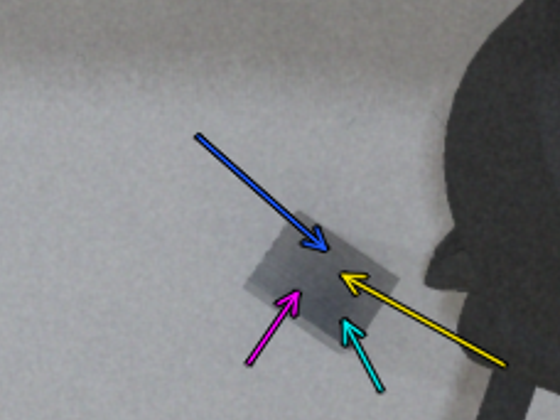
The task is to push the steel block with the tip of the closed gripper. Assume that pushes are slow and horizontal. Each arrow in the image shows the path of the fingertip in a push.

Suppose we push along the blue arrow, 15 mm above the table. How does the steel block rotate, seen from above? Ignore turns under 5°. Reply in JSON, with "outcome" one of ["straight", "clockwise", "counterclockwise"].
{"outcome": "clockwise"}
